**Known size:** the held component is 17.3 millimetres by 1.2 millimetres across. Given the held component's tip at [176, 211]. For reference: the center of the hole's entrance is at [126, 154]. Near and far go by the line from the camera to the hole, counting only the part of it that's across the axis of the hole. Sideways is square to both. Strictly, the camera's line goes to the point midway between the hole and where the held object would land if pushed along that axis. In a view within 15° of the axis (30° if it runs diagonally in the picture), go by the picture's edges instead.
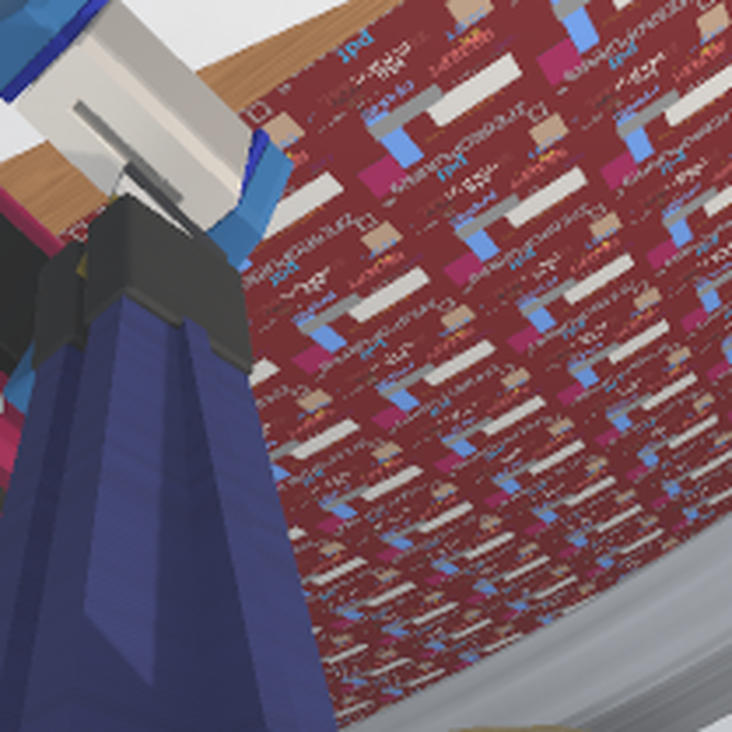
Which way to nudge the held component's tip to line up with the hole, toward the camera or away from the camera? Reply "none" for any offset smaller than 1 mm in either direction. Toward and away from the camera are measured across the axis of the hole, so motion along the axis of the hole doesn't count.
Toward
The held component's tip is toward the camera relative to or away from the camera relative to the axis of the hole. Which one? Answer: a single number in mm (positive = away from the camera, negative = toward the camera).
4
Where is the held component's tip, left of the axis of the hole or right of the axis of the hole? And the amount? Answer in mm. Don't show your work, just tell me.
8 mm right
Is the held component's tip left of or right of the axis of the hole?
Right
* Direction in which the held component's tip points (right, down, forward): [0.10, -0.35, 0.93]
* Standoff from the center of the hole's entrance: 1 mm
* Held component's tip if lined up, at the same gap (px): [124, 158]
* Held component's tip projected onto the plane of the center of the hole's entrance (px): [177, 206]
